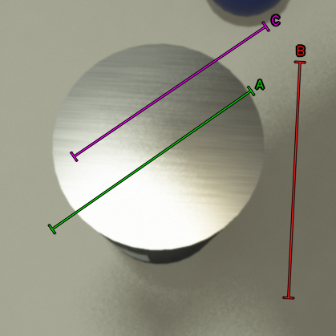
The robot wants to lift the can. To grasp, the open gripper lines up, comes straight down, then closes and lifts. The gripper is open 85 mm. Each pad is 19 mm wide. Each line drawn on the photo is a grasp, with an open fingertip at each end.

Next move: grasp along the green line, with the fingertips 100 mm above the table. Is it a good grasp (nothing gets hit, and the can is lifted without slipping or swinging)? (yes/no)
yes
